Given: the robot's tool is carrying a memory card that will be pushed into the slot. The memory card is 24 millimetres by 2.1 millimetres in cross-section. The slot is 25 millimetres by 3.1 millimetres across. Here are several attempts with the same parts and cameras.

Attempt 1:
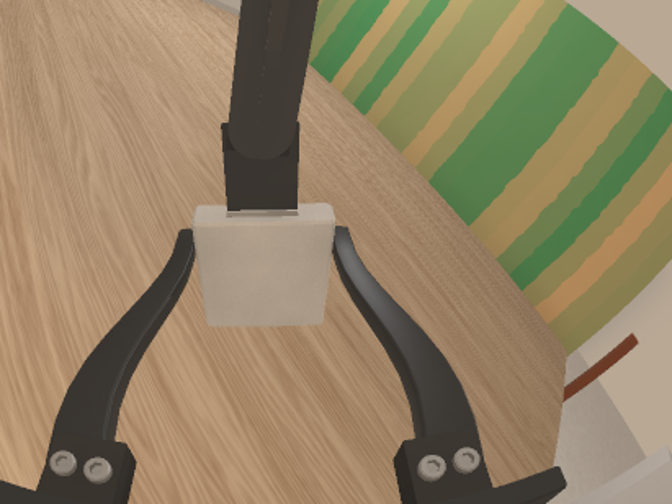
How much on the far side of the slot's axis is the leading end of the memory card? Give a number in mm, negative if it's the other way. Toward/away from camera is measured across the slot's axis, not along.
0.0

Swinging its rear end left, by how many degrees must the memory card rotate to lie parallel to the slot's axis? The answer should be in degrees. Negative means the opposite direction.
0

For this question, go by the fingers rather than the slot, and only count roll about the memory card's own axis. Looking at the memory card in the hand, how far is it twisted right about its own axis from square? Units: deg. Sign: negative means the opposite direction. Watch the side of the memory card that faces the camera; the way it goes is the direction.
0
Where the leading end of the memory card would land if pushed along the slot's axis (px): (262, 214)

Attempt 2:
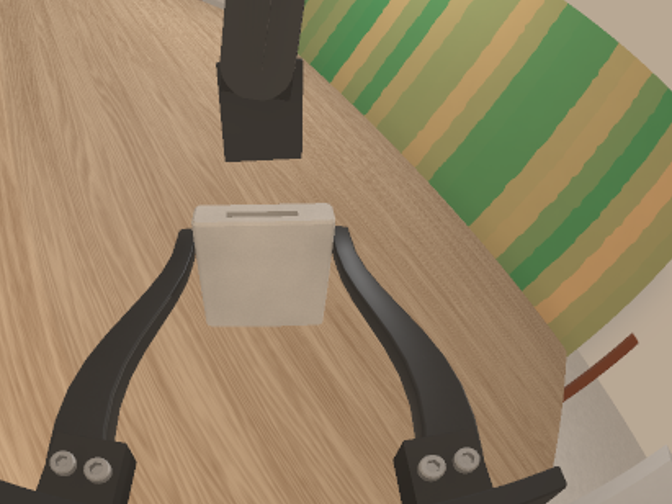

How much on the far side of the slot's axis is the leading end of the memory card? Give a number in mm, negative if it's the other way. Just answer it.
-2.4

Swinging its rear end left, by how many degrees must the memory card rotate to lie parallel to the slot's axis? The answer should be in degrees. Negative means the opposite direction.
-1

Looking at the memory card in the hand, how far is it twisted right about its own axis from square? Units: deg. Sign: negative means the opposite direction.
10
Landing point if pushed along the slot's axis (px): (264, 218)

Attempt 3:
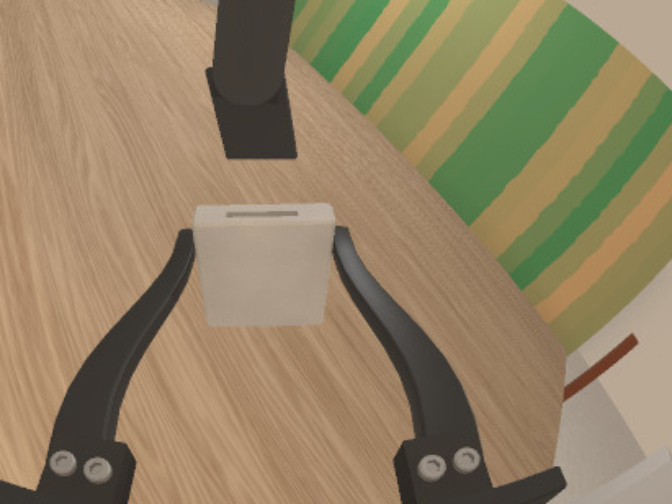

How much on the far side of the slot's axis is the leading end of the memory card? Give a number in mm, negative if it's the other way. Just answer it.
3.0

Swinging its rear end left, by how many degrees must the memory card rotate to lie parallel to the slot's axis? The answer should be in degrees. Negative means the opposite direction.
-9

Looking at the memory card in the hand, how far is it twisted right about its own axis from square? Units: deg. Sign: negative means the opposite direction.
-17
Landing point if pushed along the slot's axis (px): (262, 209)

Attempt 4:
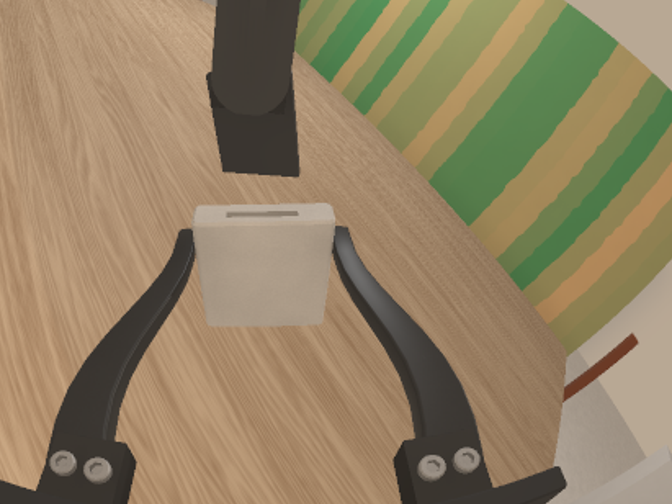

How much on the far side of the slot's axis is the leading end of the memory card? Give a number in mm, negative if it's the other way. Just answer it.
-8.0

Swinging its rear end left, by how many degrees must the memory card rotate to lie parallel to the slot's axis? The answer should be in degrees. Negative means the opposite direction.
-5

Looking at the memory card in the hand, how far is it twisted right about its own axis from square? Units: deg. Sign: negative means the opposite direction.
-18
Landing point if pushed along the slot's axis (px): (261, 228)

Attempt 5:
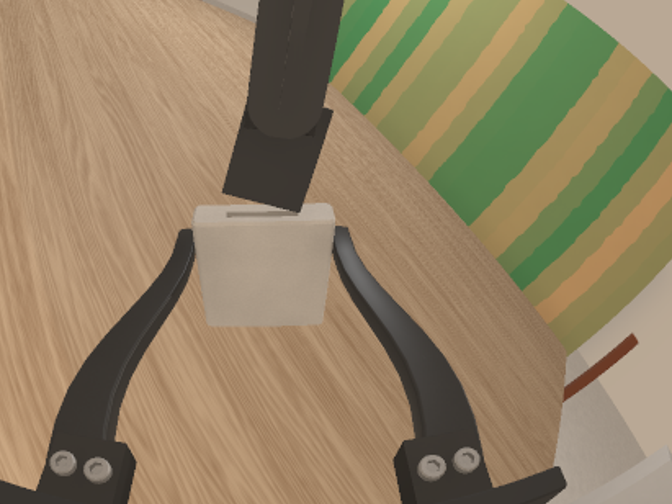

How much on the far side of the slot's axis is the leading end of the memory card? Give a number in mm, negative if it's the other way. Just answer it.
-14.9

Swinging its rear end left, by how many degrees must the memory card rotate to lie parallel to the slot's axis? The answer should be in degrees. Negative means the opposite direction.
17

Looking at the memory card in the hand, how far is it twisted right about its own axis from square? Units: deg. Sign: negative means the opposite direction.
-2
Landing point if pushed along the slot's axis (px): (261, 241)
